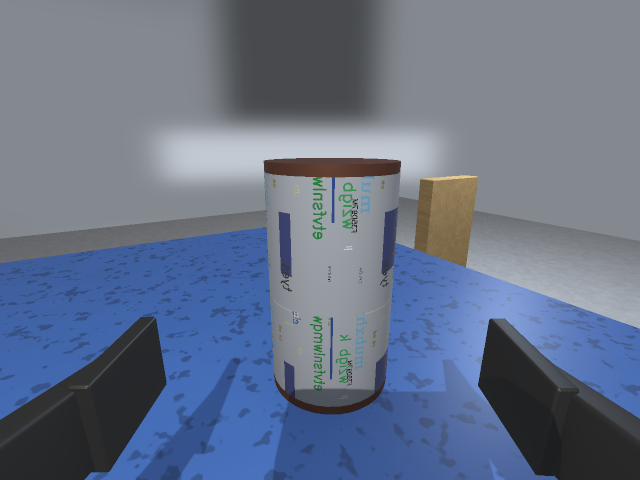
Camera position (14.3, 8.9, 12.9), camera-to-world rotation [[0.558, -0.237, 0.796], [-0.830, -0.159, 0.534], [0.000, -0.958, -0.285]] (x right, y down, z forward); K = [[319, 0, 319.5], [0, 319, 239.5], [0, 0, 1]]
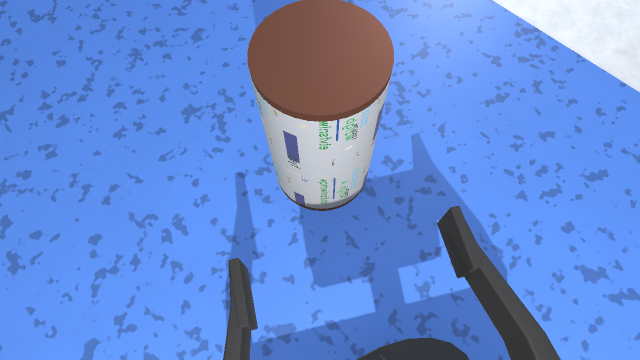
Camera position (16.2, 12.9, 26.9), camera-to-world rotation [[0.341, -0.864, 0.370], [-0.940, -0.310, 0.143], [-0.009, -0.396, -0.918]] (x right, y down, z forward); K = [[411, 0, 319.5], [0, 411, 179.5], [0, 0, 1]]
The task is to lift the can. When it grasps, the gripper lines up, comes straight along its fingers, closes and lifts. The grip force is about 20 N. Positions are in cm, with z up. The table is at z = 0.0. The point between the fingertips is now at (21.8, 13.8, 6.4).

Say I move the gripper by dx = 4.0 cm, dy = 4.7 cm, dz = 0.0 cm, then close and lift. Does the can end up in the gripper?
No
